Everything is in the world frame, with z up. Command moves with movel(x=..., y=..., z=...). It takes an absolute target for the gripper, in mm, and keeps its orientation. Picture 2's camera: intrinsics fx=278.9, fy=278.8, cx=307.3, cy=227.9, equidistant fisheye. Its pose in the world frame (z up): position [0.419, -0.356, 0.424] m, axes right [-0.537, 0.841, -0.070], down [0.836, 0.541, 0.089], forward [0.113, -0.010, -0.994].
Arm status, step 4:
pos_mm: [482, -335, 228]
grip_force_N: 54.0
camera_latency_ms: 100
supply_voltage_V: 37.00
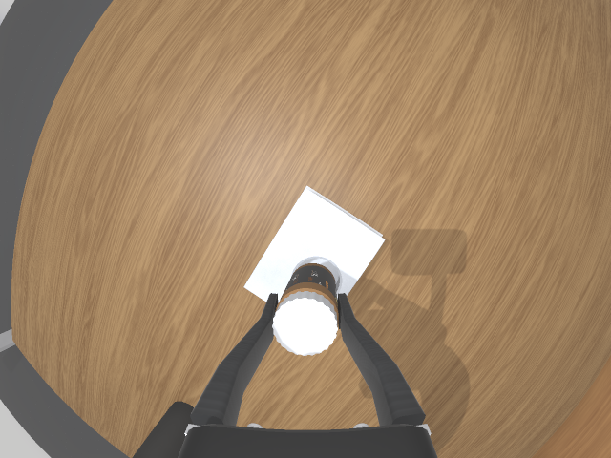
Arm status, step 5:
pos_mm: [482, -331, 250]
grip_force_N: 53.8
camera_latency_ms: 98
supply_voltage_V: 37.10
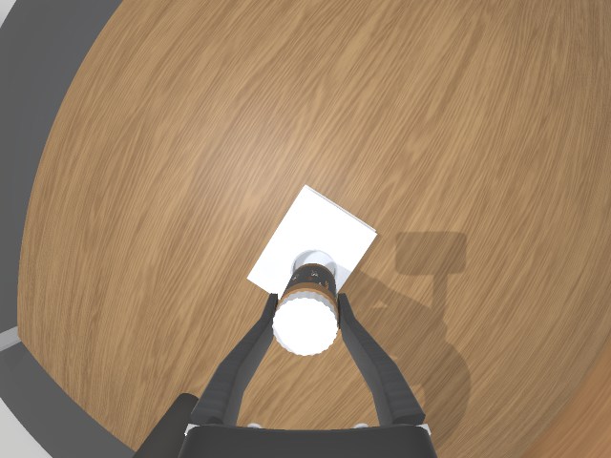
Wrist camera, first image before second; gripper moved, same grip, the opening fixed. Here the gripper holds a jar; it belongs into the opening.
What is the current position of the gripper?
[482, -331, 250]
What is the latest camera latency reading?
98 ms
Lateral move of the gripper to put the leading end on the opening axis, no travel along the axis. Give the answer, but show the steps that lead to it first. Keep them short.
Now at [482, -331, 250]
Move by [1, -1, 0]
x: 482 + 1 = 483
y: -331 - 1 = -332
z: 250 + 0 = 250
=> movel(x=483, y=-332, z=250)
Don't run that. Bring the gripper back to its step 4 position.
movel(x=482, y=-335, z=228)
